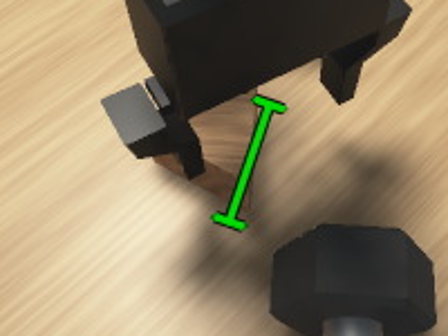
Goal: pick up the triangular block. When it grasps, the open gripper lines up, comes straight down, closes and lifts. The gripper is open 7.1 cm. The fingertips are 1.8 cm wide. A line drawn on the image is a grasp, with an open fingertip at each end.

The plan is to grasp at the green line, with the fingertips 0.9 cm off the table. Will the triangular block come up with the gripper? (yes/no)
yes
